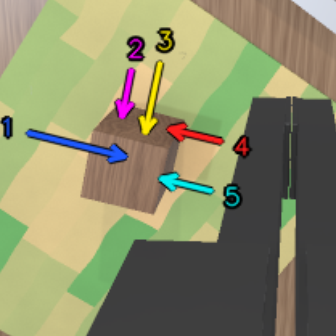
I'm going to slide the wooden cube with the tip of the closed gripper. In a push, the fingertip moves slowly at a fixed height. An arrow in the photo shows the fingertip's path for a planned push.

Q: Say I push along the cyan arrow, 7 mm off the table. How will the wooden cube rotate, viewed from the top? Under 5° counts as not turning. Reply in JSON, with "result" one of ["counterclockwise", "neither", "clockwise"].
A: {"result": "clockwise"}
